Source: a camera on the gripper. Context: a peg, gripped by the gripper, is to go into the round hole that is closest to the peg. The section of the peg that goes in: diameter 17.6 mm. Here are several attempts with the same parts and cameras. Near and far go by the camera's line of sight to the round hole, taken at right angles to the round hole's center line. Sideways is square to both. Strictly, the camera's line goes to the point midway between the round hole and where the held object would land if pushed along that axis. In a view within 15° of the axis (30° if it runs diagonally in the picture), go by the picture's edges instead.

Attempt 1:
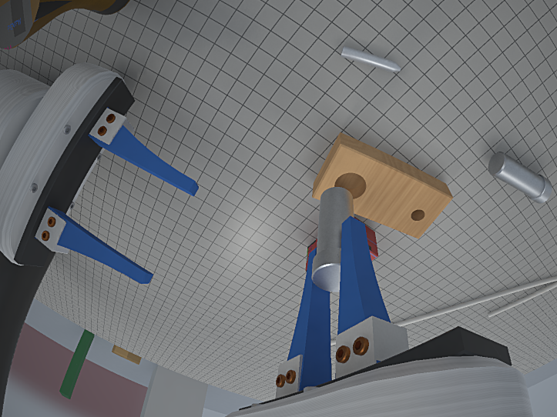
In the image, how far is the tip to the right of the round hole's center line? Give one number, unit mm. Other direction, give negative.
-8.1
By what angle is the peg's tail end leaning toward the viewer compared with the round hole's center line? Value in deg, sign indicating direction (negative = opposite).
-4
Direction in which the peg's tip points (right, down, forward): [0.02, -0.73, 0.68]

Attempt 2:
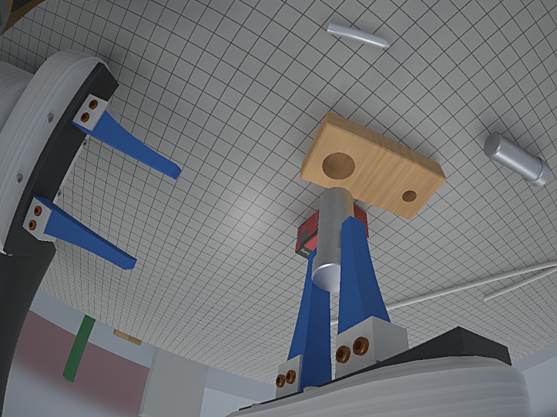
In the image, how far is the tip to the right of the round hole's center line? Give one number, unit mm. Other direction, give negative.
-1.2
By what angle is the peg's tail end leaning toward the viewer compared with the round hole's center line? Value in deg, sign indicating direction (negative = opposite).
0
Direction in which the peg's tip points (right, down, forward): [0.02, -0.73, 0.68]

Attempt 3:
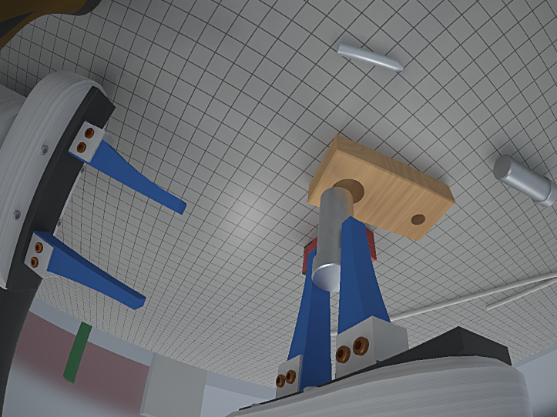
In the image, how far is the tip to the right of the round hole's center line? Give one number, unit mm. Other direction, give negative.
-6.3
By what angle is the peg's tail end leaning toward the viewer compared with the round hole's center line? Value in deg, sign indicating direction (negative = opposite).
1
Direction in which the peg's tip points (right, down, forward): [0.02, -0.73, 0.68]

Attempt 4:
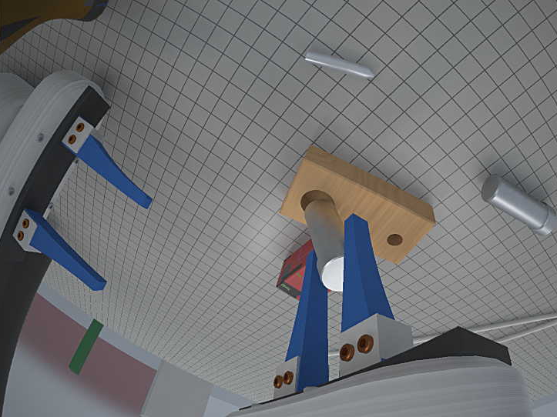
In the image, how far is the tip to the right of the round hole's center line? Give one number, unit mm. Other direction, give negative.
2.3
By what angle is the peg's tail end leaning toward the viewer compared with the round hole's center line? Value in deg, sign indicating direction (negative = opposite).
12
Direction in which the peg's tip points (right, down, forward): [-0.22, -0.56, 0.80]

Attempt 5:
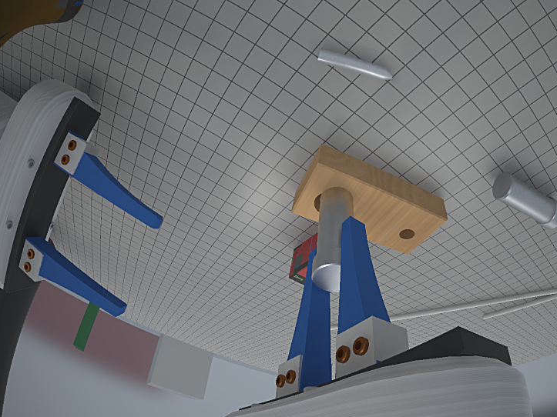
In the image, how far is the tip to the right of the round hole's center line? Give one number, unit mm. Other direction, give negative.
2.6
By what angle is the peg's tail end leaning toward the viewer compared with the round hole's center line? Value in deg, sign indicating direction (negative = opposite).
5
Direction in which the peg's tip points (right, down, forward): [0.02, -0.73, 0.68]

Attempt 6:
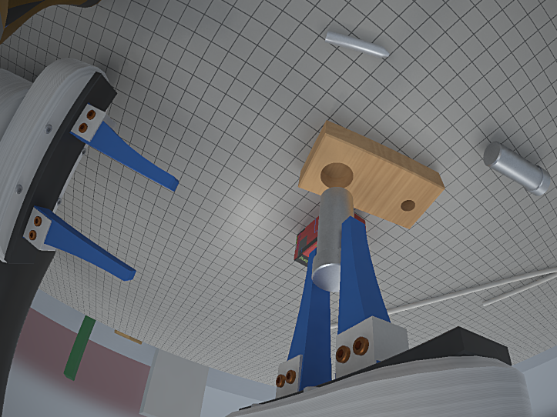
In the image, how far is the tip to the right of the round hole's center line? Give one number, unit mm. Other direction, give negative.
0.0
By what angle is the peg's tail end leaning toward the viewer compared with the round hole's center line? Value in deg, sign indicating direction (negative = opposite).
0
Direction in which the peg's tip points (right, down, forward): [0.02, -0.73, 0.68]

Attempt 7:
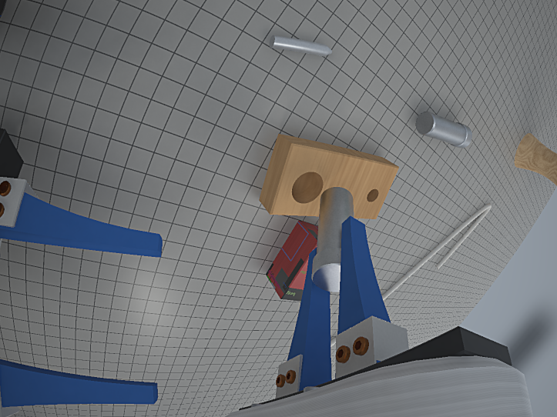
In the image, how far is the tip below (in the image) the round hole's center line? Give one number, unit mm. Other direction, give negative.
-6.0
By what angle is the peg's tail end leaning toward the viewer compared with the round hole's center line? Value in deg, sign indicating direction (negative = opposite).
16
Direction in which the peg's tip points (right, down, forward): [0.02, -0.73, 0.68]

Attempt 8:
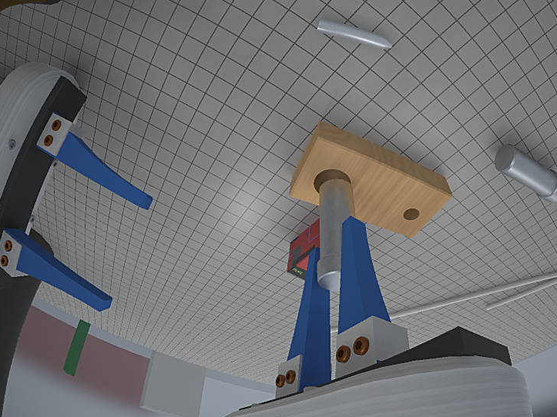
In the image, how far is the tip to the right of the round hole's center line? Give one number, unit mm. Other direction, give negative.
2.0
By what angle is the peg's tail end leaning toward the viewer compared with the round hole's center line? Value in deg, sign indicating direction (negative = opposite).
-8
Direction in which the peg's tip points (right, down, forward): [-0.03, -0.84, 0.54]
